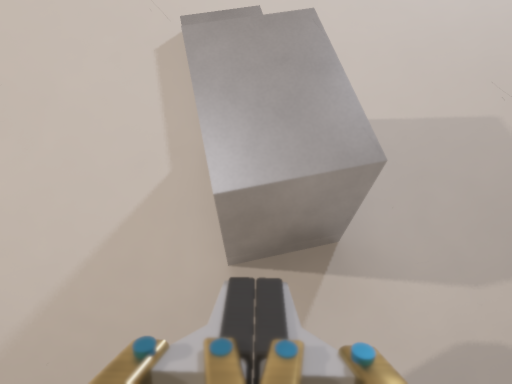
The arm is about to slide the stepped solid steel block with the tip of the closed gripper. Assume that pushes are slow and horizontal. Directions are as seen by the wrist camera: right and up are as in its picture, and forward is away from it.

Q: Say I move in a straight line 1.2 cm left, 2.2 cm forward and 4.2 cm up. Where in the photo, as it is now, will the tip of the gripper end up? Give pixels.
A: (220, 174)

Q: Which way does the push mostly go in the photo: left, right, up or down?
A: up

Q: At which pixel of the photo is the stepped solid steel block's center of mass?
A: (260, 128)

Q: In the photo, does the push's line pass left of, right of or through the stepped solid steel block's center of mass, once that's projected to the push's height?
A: Left of it

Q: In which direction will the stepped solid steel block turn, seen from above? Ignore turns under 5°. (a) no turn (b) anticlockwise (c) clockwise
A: c

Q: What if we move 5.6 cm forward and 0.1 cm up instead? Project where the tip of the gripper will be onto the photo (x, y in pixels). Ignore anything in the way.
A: (255, 268)

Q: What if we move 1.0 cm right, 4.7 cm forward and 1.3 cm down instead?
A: (278, 306)
